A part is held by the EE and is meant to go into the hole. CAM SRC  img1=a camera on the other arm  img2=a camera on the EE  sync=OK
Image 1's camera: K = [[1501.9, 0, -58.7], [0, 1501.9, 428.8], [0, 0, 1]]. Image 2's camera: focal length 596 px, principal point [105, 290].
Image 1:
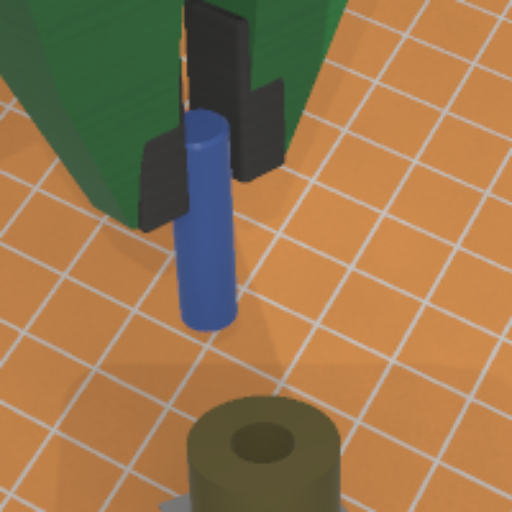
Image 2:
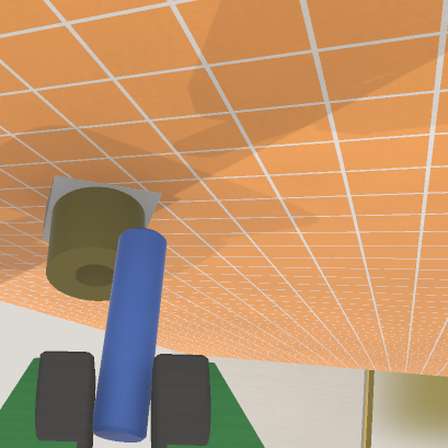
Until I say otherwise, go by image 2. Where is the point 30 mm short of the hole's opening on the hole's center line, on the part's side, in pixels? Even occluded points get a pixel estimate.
[87, 414]

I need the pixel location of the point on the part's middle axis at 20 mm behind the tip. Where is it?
[129, 347]

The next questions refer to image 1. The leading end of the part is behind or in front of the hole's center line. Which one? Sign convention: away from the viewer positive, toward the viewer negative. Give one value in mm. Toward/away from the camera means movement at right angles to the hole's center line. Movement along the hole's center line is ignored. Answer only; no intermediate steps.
22.3

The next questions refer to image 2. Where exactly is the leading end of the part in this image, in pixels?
[143, 238]

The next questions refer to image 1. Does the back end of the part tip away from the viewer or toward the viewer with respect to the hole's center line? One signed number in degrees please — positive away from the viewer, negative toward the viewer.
-8

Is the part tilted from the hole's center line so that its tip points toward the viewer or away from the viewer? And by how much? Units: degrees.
8° away

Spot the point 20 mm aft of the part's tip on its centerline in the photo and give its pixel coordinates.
[202, 209]

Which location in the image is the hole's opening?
[262, 442]

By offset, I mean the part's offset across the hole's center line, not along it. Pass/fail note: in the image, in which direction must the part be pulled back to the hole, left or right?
Right

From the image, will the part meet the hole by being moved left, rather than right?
No

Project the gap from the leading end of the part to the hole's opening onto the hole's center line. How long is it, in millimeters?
5.9 mm

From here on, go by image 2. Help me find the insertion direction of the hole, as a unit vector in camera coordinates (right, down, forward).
[0.04, -0.85, 0.52]

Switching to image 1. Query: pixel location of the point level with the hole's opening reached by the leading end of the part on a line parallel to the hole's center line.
[210, 347]

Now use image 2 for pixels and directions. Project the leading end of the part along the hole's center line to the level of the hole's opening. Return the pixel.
[143, 211]

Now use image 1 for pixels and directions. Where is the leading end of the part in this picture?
[209, 314]

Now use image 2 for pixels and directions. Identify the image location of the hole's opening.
[95, 275]

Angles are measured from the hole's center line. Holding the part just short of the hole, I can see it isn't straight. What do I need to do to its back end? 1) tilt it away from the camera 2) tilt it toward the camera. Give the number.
2
